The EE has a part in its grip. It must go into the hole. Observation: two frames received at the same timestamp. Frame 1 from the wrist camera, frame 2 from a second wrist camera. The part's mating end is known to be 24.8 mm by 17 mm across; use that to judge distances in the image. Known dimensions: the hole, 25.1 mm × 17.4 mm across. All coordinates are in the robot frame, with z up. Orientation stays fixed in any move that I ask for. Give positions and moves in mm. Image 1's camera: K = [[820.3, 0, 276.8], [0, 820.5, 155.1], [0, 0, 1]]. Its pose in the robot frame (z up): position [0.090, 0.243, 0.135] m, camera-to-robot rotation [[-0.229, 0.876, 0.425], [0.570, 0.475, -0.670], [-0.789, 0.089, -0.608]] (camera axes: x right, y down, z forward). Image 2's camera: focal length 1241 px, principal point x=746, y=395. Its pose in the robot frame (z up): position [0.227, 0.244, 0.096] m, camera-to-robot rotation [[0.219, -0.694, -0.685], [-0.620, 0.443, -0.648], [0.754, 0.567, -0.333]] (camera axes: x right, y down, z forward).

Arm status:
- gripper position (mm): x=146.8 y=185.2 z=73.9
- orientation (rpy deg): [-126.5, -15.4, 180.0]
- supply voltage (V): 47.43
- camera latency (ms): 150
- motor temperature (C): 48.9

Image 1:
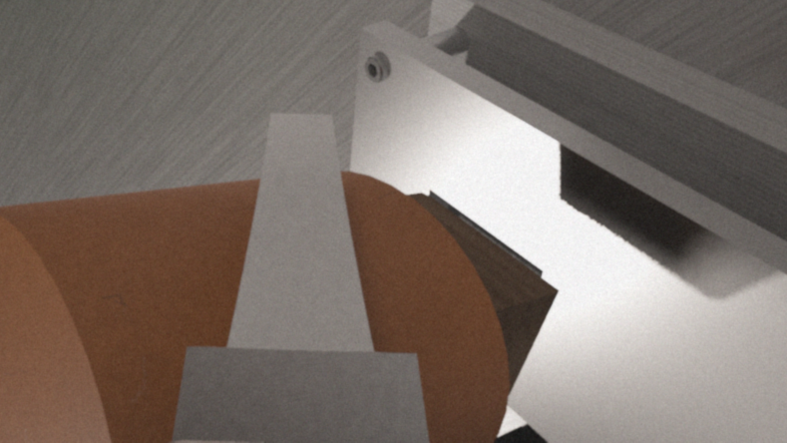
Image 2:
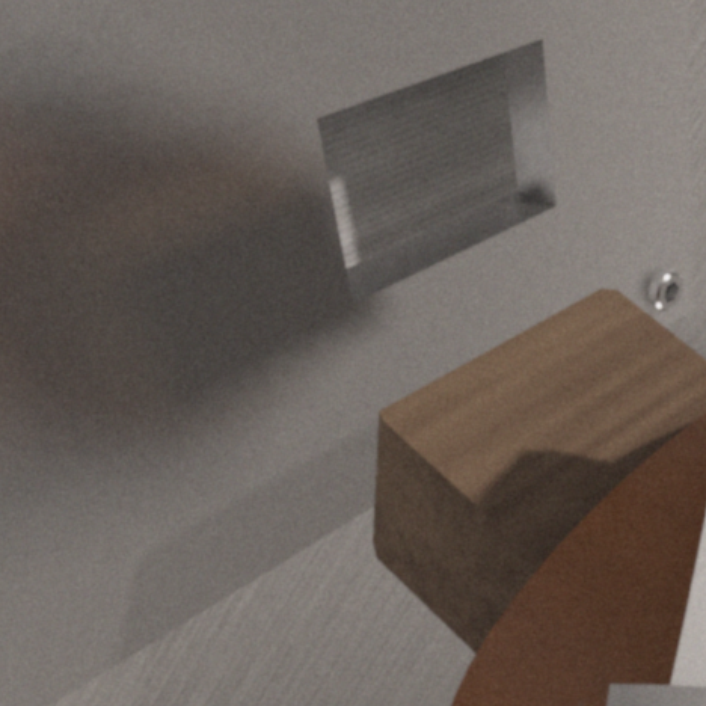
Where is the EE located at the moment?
x=146.8 y=185.2 z=73.9
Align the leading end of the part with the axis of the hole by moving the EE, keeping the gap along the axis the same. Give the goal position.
x=159.8 y=173.2 z=70.3
